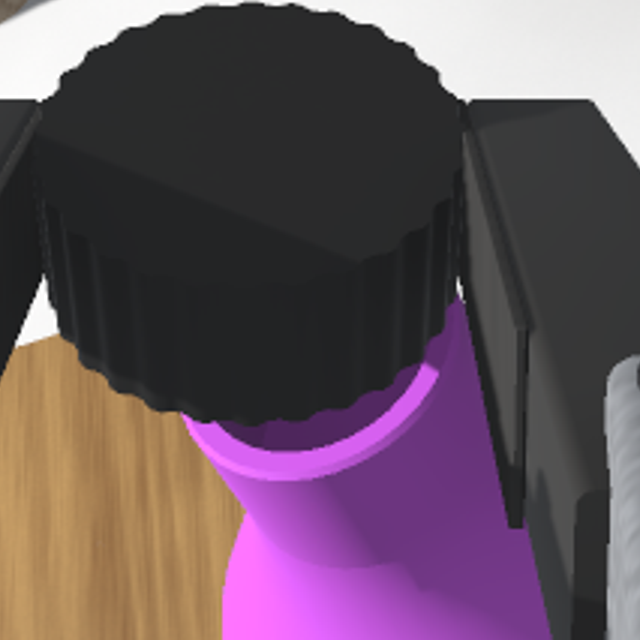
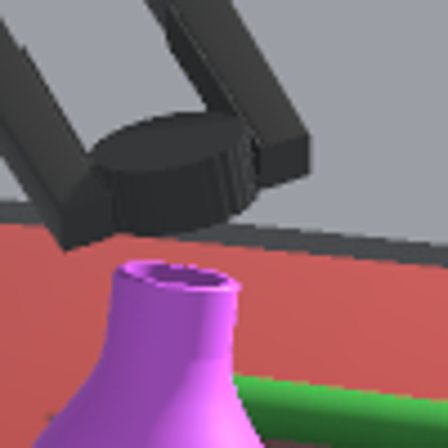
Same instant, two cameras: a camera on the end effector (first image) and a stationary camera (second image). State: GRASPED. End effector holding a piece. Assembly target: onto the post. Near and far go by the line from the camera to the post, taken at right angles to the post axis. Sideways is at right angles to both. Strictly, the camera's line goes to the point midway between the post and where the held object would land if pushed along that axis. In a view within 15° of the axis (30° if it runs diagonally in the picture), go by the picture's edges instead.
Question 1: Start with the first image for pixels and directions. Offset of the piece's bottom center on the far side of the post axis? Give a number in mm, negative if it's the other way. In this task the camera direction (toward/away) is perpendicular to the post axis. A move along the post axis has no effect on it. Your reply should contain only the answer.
-2

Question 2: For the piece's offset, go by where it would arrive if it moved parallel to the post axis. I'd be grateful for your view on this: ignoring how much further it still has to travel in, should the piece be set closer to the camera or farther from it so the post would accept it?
farther

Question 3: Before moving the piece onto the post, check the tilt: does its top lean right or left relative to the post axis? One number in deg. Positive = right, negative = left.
20.9

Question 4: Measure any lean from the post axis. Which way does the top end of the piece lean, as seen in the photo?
Right
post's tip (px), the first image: [314, 344]
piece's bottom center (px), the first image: [253, 266]
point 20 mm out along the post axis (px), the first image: [207, 169]
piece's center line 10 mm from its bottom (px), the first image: [249, 156]
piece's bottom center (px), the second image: [180, 205]
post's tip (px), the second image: [176, 275]
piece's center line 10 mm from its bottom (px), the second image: [170, 151]
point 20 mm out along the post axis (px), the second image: [190, 162]
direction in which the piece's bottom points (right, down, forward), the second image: [0.18, 0.91, 0.36]
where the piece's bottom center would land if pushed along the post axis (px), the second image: [172, 272]
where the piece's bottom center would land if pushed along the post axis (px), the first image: [316, 367]

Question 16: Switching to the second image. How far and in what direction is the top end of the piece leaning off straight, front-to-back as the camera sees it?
12.9° toward the camera

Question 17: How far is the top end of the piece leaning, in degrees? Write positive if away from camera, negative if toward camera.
-12.9°
